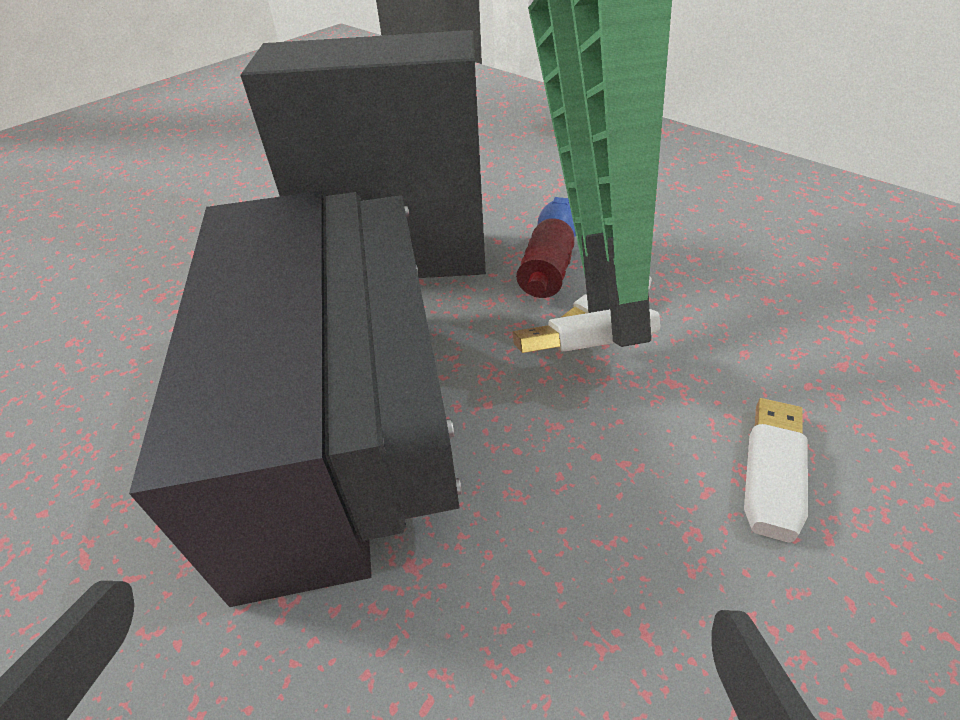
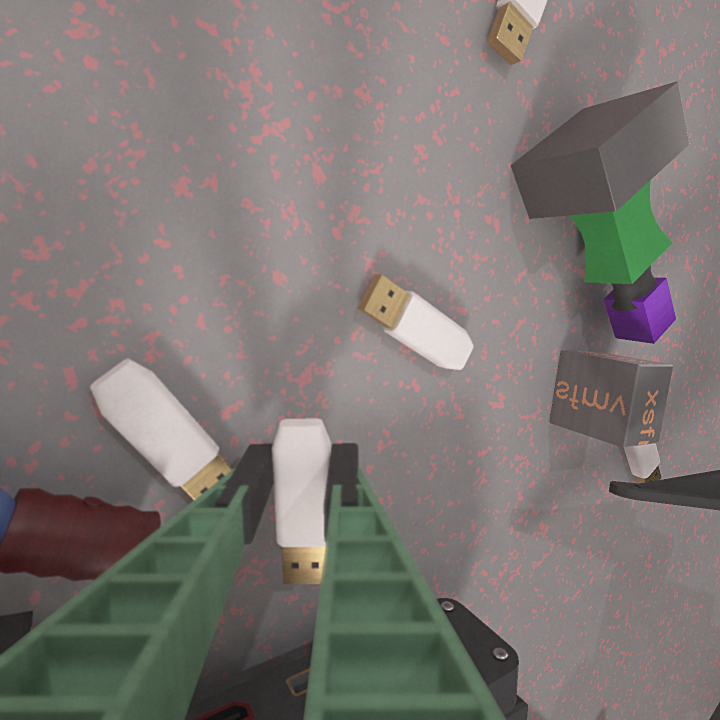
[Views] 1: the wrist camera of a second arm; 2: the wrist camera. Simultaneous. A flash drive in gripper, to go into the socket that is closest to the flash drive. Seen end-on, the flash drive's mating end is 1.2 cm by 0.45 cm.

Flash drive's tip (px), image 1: (516, 341)
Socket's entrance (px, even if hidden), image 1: (428, 344)
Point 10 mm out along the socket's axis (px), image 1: (461, 338)
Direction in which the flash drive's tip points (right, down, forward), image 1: [-0.98, 0.17, -0.11]
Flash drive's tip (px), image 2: (306, 579)
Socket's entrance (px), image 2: (313, 677)
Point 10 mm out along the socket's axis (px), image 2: (312, 645)
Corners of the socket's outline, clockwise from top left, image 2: (288, 680), (329, 661), (338, 674), (295, 694)
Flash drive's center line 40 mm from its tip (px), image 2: (301, 437)
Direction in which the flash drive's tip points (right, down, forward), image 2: [0.01, 0.98, 0.20]
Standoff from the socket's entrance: 26.8 mm
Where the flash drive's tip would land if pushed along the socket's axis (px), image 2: (309, 664)
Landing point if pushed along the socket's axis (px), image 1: (430, 356)

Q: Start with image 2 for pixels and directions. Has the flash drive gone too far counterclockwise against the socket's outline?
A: No

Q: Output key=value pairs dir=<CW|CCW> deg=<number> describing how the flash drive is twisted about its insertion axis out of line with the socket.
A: dir=CW deg=30

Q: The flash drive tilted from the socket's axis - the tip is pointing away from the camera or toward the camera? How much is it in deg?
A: 0°

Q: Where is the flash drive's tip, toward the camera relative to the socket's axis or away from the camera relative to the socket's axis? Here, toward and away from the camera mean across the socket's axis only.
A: Away

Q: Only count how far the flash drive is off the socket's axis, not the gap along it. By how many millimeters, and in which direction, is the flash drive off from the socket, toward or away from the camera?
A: 4.4 mm away from the camera

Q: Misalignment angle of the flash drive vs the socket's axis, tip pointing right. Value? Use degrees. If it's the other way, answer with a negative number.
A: 0
